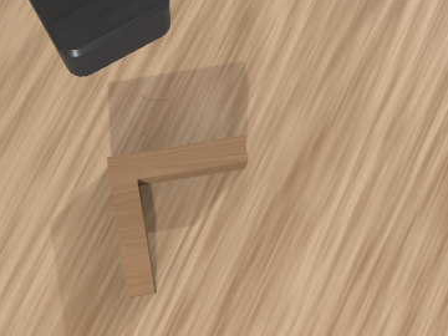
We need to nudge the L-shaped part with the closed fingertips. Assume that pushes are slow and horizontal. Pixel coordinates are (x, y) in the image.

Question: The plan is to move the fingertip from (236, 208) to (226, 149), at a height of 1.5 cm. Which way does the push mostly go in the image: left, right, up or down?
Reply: up

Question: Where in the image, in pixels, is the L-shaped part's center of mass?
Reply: (158, 196)

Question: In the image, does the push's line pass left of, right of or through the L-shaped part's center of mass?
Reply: Right of it

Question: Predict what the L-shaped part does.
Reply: It slides, and turns counterclockwise by about 20° (seen from above).
